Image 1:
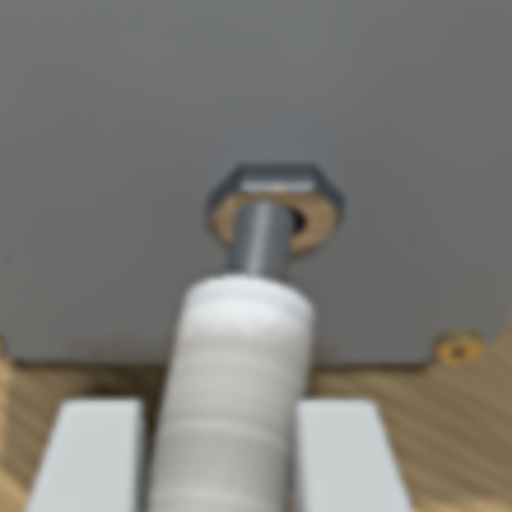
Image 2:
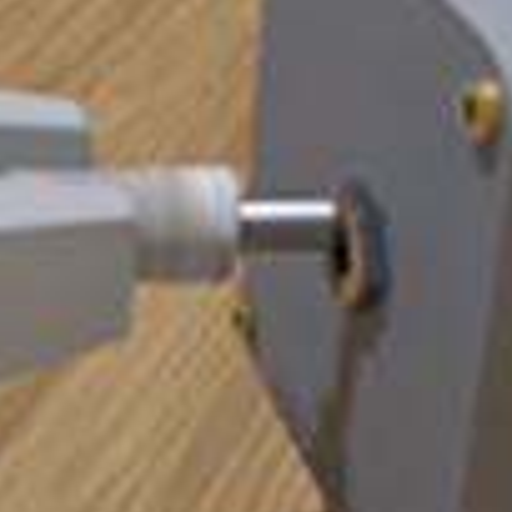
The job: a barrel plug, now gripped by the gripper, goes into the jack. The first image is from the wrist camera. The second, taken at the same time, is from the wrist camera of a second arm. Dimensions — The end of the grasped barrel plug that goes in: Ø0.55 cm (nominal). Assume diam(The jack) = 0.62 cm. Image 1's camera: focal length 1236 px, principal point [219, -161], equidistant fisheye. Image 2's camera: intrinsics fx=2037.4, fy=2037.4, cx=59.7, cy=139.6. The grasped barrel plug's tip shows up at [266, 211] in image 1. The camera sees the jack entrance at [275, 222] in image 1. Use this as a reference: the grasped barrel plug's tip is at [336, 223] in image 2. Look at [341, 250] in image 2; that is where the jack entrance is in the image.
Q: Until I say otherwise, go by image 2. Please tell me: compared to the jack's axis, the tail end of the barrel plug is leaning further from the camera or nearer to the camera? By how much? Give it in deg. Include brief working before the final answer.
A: If it were straight, the barrel plug would be seen about 71° from end-on
It's seen about 78° from end-on
Its tail end leans 78 - 71 = 7° further from the camera, so its leading end points nearer to the camera
Answer: 7° further
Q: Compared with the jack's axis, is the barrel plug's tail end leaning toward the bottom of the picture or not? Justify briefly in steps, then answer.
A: Leading end at [336, 223]
10 mm back along its center line: [239, 225]
If it were straight, that would be at [242, 232]
The difference has a component of 7.4 px toward the top of the picture
At about 9.86 px/mm, that's 7.4 / 9.86 = 0.8 mm
Its tail end leans asin(0.8 / 10) = 5° that way, so its leading end points toward the bottom of the picture
Answer: No
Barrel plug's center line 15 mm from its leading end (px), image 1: [243, 350]
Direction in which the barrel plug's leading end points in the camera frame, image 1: [0.16, -0.62, 0.77]
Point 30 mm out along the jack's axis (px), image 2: [55, 276]
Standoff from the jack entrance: 0.4 mm
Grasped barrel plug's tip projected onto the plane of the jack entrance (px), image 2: [340, 223]
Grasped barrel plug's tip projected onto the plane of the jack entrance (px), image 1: [266, 207]
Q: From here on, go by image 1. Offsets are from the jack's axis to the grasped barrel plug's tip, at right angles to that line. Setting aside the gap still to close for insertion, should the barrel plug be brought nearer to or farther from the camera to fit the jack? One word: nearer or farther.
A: farther
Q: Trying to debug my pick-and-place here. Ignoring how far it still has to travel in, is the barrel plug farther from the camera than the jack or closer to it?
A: Closer
